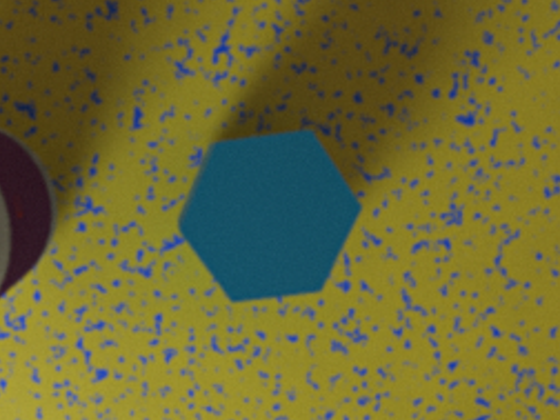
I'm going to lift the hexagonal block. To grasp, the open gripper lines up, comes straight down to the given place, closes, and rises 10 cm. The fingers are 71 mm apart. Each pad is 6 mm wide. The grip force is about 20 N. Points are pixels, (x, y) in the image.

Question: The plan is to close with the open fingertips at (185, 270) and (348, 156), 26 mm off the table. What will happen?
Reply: It's held firmly, and lifts cleanly.
